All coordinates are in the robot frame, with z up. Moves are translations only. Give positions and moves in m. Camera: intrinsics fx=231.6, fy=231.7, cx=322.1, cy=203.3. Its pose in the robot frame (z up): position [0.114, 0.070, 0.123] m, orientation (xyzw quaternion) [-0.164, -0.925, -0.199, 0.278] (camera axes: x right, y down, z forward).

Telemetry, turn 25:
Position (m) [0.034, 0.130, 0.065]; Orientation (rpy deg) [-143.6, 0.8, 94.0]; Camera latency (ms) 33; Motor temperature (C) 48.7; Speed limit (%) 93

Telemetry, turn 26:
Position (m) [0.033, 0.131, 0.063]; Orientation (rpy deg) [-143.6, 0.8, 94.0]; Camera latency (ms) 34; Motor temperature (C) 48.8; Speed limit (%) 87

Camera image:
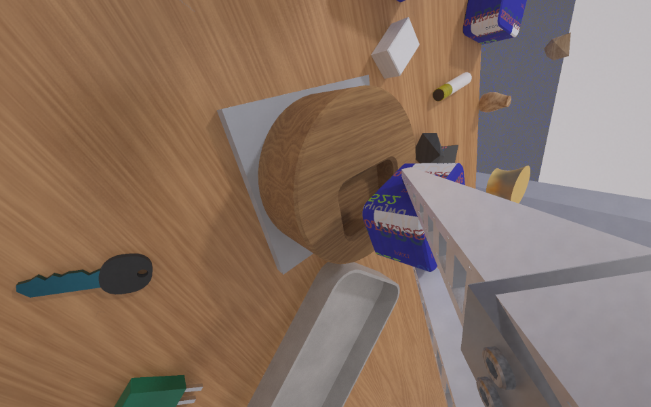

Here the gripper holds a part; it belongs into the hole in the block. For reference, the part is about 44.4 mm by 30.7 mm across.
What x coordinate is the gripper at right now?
0.033

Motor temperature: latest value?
48.8 C

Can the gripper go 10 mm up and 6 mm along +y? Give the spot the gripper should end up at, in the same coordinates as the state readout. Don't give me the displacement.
[0.033, 0.137, 0.073]
